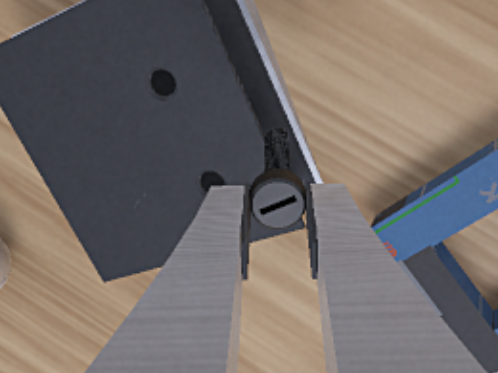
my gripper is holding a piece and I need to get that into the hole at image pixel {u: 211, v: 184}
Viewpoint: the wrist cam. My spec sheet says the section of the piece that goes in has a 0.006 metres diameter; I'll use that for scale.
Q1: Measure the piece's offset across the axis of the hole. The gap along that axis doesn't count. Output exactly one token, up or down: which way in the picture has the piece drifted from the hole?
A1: up
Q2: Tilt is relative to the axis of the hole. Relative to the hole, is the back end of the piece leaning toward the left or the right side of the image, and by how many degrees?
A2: Toward the right side, 15 degrees
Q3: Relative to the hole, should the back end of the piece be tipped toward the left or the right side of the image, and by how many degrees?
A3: Toward the left side, 15 degrees
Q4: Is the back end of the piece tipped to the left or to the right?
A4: right
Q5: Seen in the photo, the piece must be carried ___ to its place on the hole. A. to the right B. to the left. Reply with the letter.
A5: B
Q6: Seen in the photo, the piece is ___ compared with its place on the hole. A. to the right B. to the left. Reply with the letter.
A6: A
